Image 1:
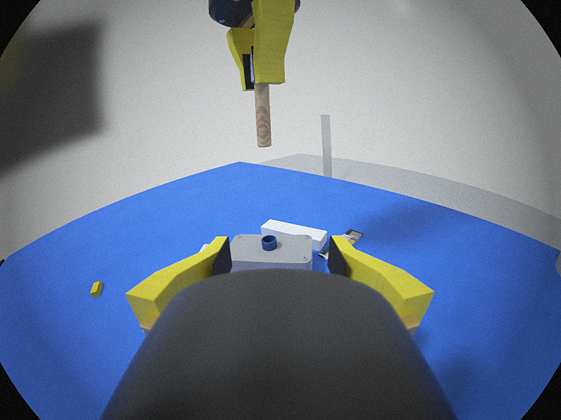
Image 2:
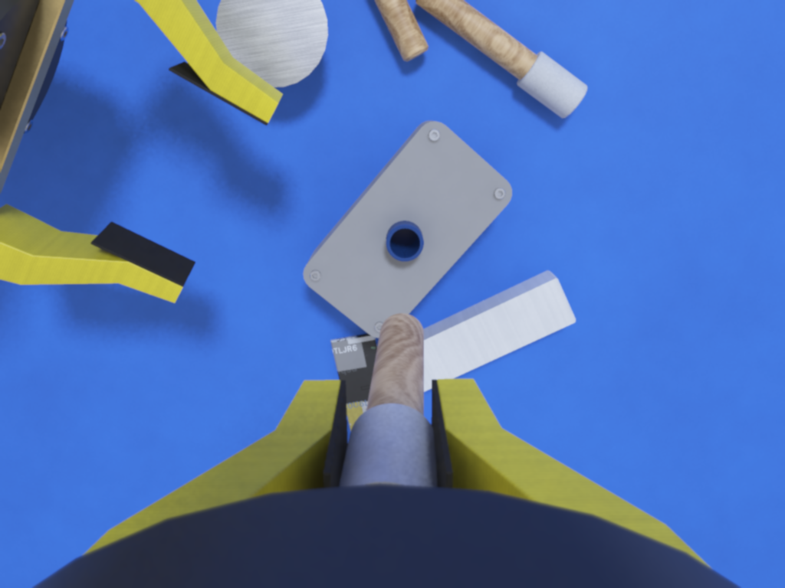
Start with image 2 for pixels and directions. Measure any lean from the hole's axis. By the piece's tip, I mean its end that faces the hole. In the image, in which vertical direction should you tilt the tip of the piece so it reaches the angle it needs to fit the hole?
Down
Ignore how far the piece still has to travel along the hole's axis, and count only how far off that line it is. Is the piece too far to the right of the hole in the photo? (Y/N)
N
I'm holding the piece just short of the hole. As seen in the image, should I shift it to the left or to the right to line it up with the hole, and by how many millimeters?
To the right, 2.5 mm
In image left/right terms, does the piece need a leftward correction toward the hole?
No
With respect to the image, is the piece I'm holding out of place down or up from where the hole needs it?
down
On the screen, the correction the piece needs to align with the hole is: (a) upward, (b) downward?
(a) upward
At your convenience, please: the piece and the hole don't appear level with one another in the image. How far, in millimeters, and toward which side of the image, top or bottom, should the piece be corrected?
Toward the top, 6.2 mm
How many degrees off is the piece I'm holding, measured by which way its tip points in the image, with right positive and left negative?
3°
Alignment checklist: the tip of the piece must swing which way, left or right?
left
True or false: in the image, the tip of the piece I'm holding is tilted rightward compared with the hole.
True
